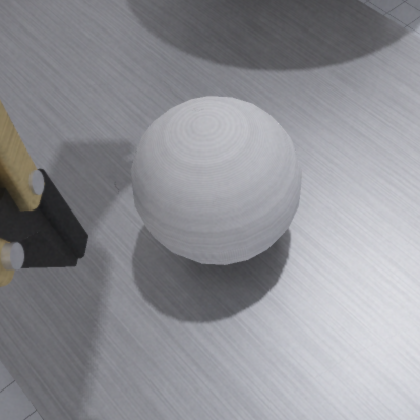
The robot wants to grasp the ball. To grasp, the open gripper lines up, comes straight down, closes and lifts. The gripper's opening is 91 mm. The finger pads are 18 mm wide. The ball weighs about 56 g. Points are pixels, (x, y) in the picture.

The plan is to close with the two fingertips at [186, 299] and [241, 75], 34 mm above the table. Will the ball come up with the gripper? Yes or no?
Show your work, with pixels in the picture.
Way in: clear.
The fingers overlap it by 22 mm from their tips.
Width at the pads: 53 mm
Once gripped, the pads press on it about 10° from head-on.
Weight: about 56 g
Center of mass: [218, 181], 1 mm horizontally from the middle of where it's gripped
The pads can hold that.
Answer: Yes
